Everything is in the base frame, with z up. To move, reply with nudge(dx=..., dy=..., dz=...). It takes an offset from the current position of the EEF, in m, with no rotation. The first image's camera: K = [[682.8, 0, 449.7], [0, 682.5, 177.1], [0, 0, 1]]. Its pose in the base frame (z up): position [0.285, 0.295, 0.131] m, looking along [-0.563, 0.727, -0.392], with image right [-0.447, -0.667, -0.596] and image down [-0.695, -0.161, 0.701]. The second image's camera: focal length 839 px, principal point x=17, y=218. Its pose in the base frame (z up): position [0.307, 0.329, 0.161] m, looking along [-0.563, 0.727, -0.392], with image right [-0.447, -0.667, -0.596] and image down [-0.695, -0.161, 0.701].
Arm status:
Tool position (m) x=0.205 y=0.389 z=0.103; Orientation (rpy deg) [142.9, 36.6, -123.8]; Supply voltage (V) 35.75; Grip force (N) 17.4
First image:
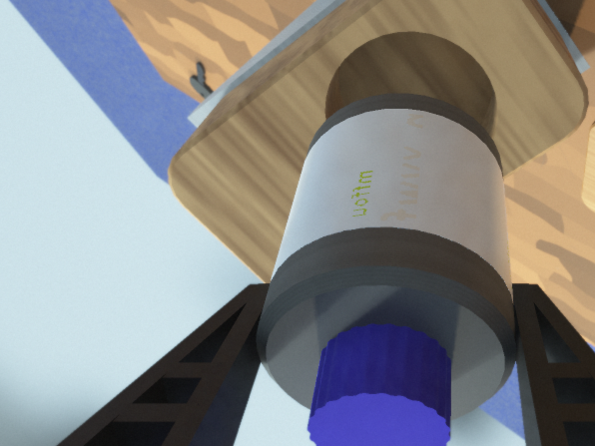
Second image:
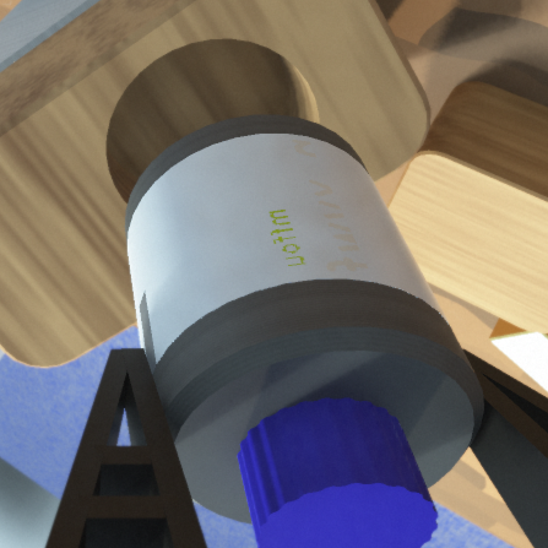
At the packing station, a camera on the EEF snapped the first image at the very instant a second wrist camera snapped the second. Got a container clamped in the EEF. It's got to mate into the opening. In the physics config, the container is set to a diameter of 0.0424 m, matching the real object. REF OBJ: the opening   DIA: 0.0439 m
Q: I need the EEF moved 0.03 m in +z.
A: nudge(dx=0.000, dy=0.000, dz=0.030)
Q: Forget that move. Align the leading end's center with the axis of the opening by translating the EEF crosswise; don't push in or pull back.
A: nudge(dx=0.001, dy=0.000, dz=-0.001)
